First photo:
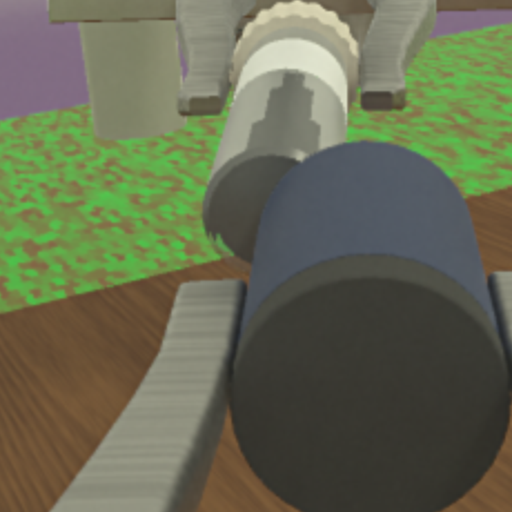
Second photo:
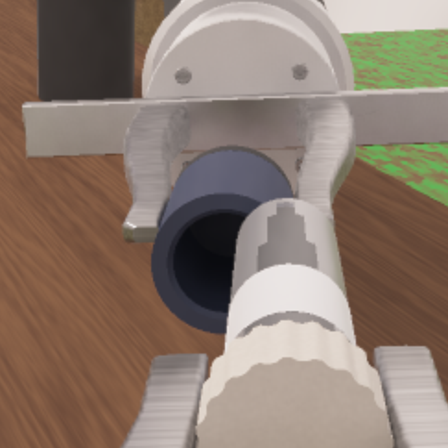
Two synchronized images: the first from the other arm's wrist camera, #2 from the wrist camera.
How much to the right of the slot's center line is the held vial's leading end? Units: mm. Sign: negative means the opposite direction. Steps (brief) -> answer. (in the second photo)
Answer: Tip at (286, 245), slot at (224, 265)
Gap along the axis ≈ 0.9 mm
Pushed straight in, it lands at (286, 243)
Its miss has a component of 60.6 px to the right
Scale that way ≈ 5.53 px/mm
Offset = 60.6 / 5.53 = 11.0 mm
Answer: 11.0
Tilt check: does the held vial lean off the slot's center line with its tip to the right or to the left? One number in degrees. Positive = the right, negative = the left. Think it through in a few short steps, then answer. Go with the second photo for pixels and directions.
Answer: Tip at (286, 245)
50 mm back along its center line: (290, 349)
If it were straight, that would be at (290, 349)
The difference has a component of 0.0 px to the left
At about 7.25 px/mm, that's 0.0 / 7.25 = 0.0 mm
Its tail end leans asin(0.0 / 50) = 0° that way
Answer: 0
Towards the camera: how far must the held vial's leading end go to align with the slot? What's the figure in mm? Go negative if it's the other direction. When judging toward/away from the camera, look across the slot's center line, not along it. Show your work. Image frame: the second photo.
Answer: The second photo: tip at (286, 245), slot at (224, 265)
The first photo: tip at (273, 217), slot at (365, 243)
Let g be the gap along the axis, d the offset away from the second photo's camera, and s the offset to the right in the second photo
s ≈ 11.0 mm
In the second photo it looks -5.0 mm out along the axis: 0.31 g + 0.95 d - 0.08 s = -5.0
In the first photo it looks 3.6 mm out along the axis: 0.37 g - 0.93 d - 0.09 s = 3.6
Solving: g = 0.8 mm, d = -4.6 mm
Answer: -4.6
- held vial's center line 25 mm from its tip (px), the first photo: (282, 155)
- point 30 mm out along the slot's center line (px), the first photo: (363, 167)
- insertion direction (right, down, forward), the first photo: [0.00, 0.27, -0.96]
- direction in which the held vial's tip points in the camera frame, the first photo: [0.00, 0.27, -0.96]
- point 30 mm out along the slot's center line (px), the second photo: (216, 323)
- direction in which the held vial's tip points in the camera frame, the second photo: [-0.01, -0.28, 0.96]
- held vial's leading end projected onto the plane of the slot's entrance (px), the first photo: (273, 219)
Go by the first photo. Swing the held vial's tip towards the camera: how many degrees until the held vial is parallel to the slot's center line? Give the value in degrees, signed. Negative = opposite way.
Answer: 0
